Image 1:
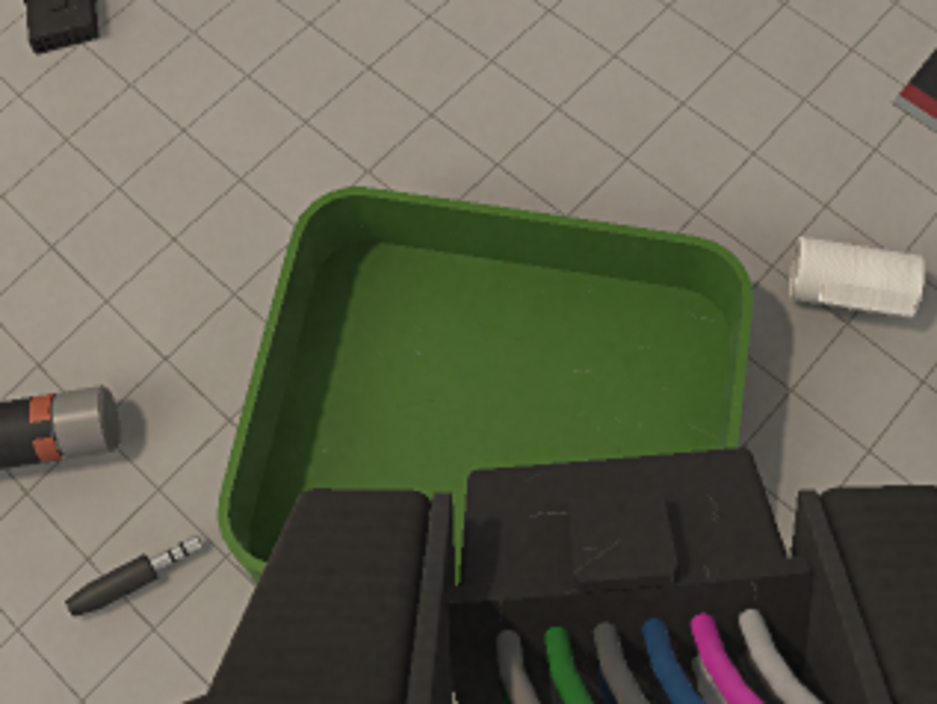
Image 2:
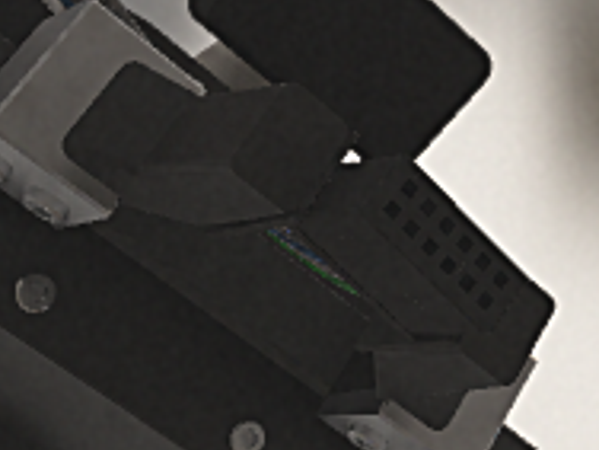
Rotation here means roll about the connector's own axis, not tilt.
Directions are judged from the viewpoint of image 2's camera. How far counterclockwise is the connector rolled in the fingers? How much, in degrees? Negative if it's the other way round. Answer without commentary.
-5
